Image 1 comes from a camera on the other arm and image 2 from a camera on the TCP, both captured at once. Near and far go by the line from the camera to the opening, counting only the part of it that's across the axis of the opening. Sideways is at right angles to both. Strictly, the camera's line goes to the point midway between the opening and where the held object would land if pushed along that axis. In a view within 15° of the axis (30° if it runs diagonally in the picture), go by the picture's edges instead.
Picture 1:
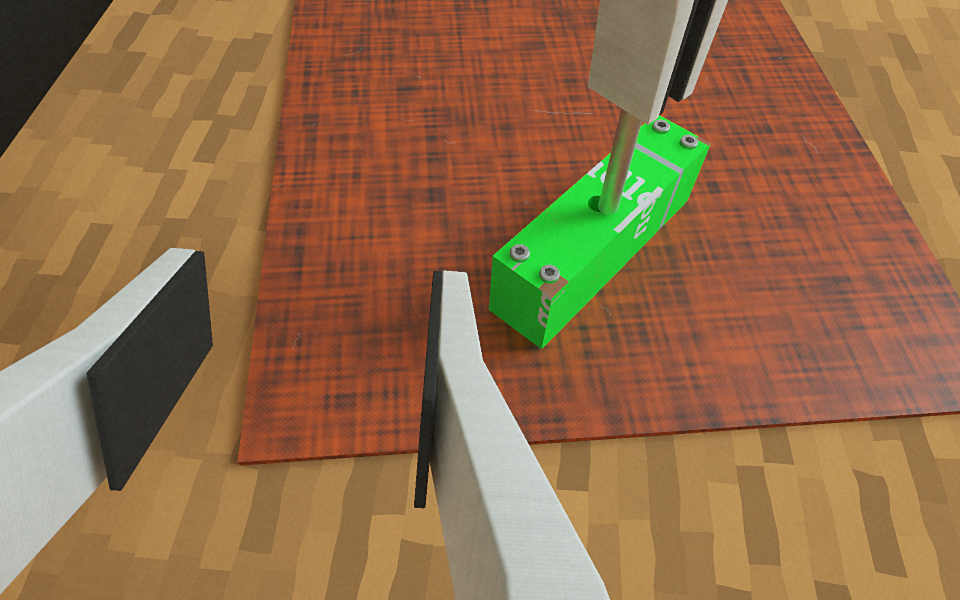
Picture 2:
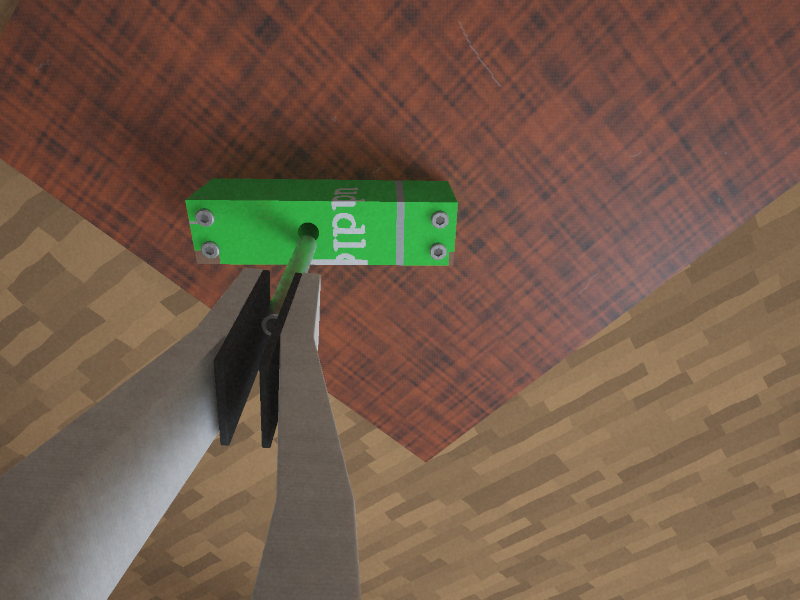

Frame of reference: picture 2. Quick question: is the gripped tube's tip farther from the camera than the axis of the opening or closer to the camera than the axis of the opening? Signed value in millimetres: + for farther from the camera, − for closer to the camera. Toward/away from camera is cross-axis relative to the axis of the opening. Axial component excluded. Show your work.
Picture 2: tip at (307, 244), opening at (308, 232)
Picture 1: tip at (608, 207), opening at (598, 203)
Let g be the gap along the axis, d the offset away from picture 2's camera, and s the offset to the right in picture 2
s ≈ 1.0 mm
In picture 2 it looks 3.6 mm out along the axis: 0.37 g + 0.93 d - 0.01 s = 3.6
In picture 1 it looks -0.4 mm out along the axis: 0.7 g - 0.54 d + 0.46 s = -0.4
Solving: g = 1.4 mm, d = 3.3 mm
So: 3.3
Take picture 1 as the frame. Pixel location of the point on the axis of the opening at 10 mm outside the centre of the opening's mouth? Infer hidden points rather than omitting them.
(604, 180)
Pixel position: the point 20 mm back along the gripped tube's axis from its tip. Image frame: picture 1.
(620, 157)
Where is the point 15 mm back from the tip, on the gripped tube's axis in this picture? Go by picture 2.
(300, 261)
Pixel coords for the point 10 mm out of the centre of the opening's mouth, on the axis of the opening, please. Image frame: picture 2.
(303, 243)
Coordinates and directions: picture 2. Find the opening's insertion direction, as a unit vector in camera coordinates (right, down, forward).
[-0.03, -0.46, 0.89]
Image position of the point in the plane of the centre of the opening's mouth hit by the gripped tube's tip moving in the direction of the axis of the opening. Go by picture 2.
(307, 242)
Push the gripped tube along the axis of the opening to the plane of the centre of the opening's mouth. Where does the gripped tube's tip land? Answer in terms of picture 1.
(607, 210)
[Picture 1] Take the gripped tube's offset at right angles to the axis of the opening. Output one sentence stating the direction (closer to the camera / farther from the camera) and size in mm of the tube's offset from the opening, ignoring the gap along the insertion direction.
The tube is 1.9 mm closer to the camera.
